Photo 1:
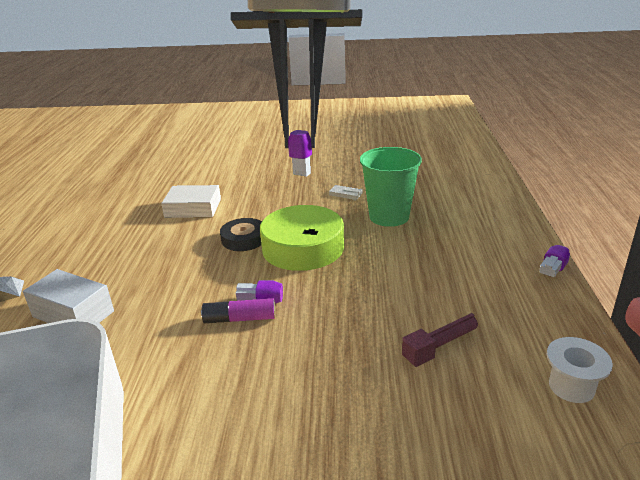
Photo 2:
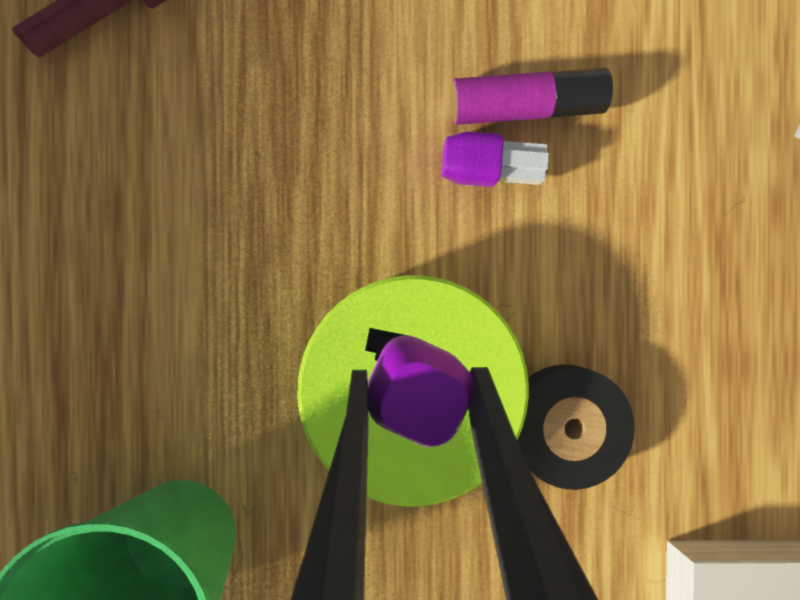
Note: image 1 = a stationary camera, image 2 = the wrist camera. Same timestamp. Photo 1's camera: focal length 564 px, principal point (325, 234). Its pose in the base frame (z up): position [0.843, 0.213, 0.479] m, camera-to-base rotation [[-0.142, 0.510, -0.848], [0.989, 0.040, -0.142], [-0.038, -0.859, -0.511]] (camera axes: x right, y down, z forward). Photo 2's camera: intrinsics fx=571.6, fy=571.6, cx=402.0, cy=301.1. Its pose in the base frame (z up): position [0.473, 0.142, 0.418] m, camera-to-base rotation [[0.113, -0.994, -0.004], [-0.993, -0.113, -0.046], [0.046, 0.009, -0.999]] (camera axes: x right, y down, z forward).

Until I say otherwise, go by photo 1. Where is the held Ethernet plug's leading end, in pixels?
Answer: (301, 174)
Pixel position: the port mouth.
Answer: (310, 232)
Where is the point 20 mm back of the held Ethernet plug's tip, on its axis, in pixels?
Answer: (300, 149)
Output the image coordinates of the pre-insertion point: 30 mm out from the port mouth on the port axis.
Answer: (308, 199)
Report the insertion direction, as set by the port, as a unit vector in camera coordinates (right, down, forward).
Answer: [0.04, 0.86, 0.51]
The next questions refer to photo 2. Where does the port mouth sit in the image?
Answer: (387, 343)
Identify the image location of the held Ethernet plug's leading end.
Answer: (410, 366)
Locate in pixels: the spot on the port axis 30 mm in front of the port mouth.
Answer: (389, 353)
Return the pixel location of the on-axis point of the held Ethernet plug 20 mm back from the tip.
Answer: (417, 386)
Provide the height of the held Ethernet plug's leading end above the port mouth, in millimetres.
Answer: 51 mm
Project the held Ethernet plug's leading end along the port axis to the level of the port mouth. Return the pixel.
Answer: (400, 345)
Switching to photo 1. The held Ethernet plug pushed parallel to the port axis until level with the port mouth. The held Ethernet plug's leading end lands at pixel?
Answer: (305, 232)
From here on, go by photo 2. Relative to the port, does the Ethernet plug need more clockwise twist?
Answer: No.
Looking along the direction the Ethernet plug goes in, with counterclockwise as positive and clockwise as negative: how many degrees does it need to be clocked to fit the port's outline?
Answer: 13.4°
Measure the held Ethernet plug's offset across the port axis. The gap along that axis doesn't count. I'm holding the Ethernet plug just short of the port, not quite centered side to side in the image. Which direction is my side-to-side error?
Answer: Rightward.
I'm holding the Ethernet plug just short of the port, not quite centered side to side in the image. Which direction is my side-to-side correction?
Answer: Leftward.
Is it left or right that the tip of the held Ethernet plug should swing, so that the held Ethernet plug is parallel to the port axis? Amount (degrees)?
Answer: right, 0.4 deg
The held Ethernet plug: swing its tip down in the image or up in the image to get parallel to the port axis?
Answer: down
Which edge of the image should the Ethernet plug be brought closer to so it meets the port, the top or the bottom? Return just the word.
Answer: top
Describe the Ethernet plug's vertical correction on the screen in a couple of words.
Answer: Move it up
